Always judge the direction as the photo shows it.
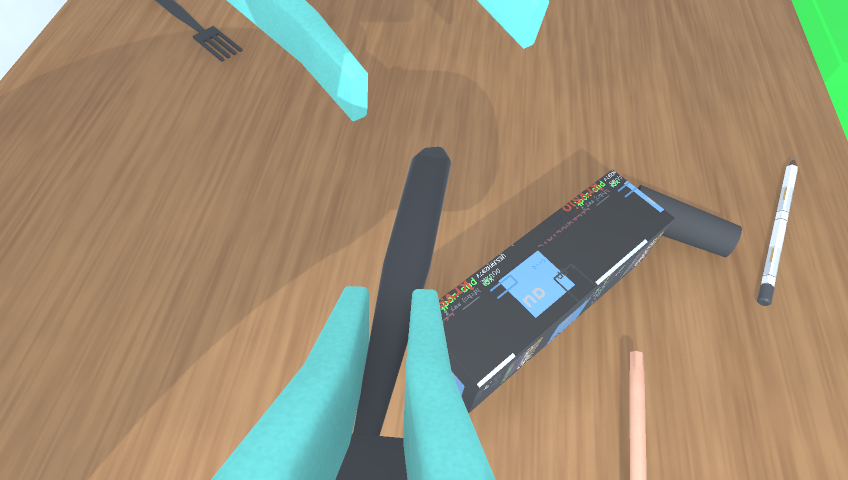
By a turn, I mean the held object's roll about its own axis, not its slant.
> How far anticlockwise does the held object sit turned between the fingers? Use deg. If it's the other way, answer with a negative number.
16

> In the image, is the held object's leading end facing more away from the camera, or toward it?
away
